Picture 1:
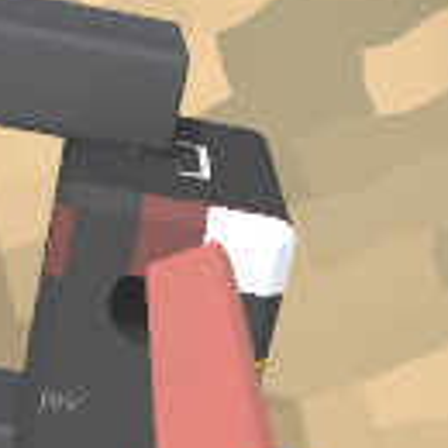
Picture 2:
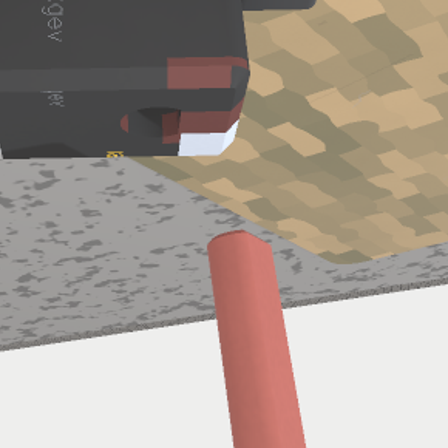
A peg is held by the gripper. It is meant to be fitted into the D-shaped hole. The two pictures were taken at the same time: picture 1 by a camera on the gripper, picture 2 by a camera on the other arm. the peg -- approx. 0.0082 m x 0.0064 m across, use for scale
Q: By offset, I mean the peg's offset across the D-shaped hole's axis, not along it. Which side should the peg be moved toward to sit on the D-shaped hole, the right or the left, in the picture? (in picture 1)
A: left

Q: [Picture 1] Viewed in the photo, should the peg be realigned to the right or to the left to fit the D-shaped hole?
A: Left

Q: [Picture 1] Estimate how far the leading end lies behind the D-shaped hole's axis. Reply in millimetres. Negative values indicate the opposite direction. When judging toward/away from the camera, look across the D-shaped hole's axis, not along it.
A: -9

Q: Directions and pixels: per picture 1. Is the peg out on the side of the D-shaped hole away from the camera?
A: No

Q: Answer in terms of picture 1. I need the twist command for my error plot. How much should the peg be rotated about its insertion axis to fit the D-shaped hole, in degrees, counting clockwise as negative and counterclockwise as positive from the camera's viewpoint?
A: -32°

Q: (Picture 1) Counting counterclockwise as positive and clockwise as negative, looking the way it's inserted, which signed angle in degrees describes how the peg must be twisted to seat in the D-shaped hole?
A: -32°

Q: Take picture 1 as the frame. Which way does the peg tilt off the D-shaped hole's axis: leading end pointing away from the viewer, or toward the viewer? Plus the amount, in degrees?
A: 3° away
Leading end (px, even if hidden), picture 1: [189, 273]
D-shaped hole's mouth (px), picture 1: [153, 306]
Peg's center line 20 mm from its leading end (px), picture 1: [200, 347]
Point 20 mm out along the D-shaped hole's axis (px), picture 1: [157, 386]
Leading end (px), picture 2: [240, 239]
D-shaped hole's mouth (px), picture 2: [156, 122]
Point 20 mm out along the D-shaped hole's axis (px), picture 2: [166, 289]
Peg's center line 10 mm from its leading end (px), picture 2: [254, 329]
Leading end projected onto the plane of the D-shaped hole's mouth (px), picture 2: [228, 125]
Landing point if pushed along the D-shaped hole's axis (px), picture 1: [184, 224]
